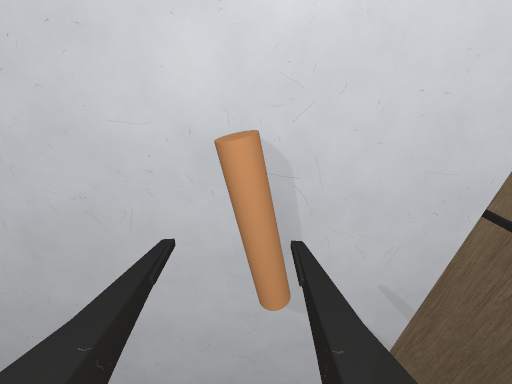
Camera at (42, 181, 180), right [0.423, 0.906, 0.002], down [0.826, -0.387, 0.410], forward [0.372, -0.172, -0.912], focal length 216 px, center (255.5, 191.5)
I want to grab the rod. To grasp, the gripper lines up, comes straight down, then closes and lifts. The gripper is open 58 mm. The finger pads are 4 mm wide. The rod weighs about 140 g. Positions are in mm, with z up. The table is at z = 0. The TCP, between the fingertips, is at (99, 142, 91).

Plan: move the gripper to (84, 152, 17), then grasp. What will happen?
It's held firmly, and lifts cleanly.
